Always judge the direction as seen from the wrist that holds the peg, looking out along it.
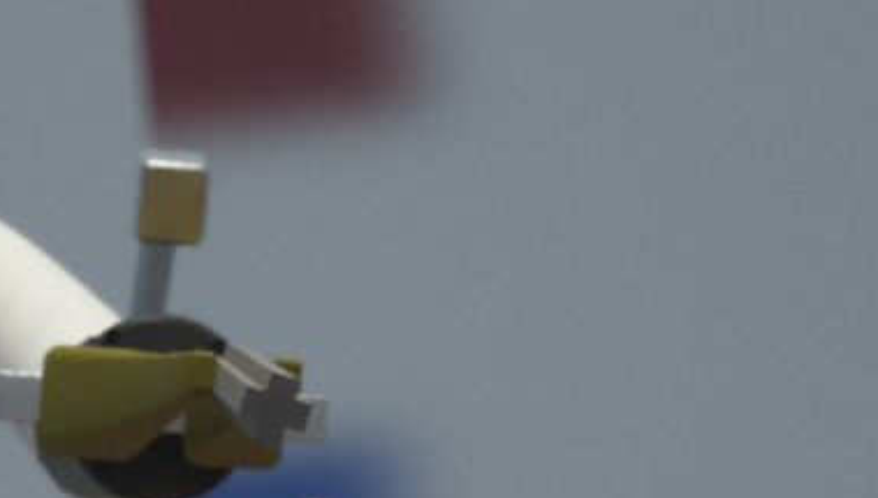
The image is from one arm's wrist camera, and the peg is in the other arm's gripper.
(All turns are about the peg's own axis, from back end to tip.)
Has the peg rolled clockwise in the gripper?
No
